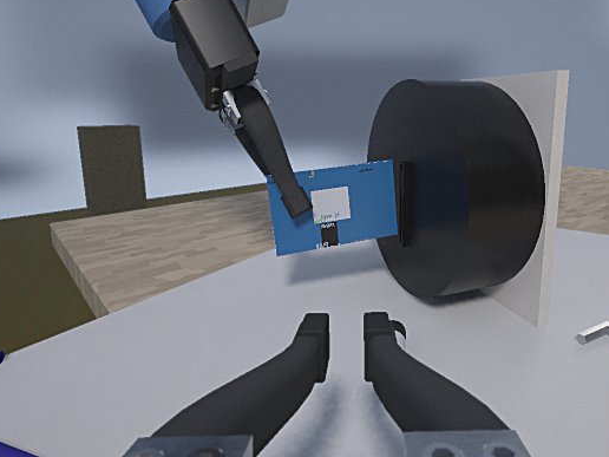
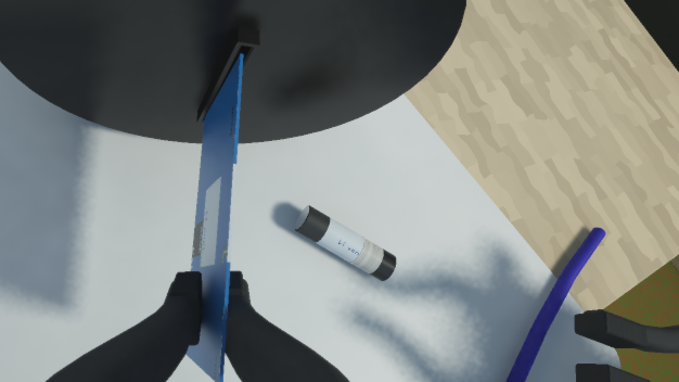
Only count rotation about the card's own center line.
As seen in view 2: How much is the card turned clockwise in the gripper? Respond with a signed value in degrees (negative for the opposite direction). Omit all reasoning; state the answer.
14
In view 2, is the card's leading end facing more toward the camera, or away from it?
away
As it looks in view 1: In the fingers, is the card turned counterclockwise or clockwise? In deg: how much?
clockwise, 14 deg
